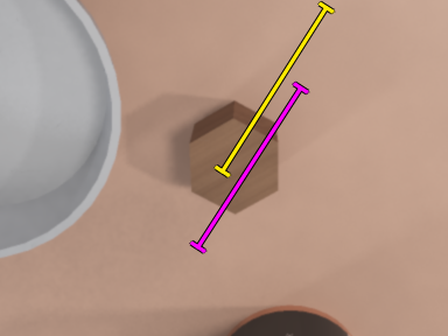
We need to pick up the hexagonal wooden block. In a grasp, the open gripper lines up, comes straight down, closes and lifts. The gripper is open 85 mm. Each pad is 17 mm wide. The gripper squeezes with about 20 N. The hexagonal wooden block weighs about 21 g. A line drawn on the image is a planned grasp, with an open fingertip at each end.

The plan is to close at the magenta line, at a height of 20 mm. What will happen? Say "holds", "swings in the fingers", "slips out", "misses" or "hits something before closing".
holds
